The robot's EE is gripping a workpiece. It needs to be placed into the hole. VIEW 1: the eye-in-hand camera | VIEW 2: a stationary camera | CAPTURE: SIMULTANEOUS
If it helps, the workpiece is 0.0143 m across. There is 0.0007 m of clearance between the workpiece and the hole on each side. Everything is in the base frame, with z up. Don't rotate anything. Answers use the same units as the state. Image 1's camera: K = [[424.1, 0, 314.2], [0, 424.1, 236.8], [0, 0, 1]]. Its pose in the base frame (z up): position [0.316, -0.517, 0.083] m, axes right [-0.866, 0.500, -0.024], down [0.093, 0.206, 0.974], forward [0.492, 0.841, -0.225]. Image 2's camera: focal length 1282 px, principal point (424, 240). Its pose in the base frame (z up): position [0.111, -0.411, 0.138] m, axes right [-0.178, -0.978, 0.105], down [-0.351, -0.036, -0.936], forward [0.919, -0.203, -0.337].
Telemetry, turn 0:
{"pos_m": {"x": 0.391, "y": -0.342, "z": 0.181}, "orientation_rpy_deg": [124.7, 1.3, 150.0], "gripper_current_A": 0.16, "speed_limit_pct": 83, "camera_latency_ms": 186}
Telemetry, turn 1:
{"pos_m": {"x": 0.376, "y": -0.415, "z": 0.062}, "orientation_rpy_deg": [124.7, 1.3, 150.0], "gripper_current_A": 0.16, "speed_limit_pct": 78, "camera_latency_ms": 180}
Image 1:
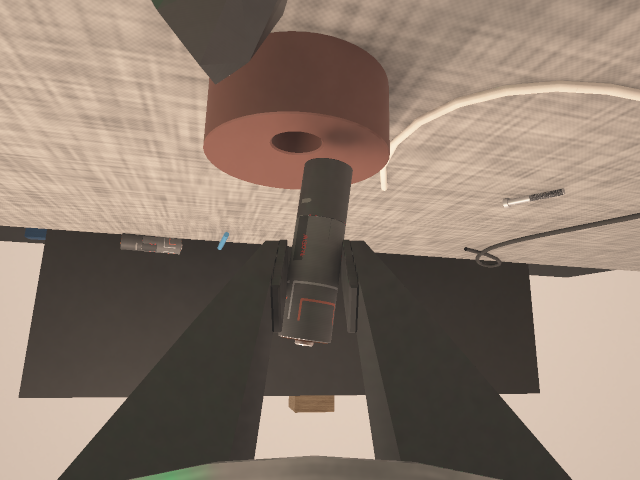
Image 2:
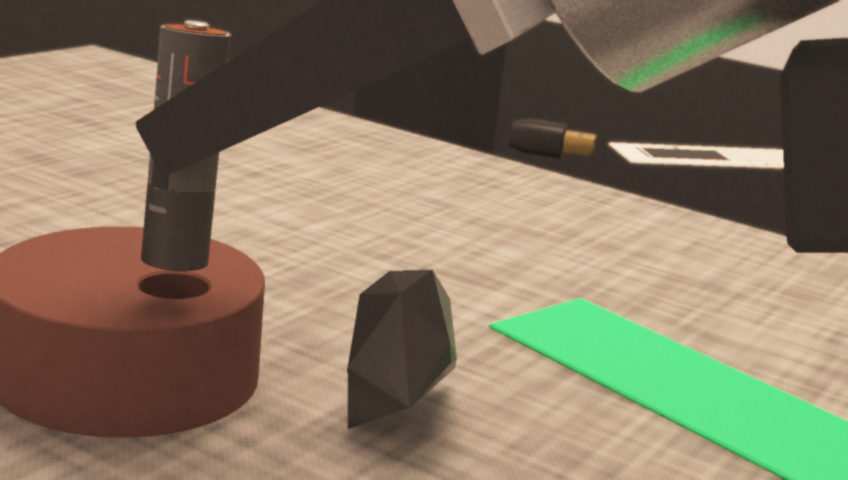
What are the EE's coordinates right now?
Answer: {"x": 0.376, "y": -0.415, "z": 0.062}
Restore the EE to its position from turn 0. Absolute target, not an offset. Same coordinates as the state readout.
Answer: {"x": 0.391, "y": -0.342, "z": 0.181}
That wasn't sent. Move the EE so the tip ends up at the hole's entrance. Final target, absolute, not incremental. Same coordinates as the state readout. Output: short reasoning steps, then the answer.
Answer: Now at {"x": 0.376, "y": -0.415, "z": 0.062}
Move by {"x": 0.011, "y": 0.000, "z": -0.010}
x: 0.376 + 0.011 = 0.387
y: -0.415 + 0.000 = -0.415
z: 0.062 - 0.010 = 0.052
So: {"x": 0.387, "y": -0.415, "z": 0.052}
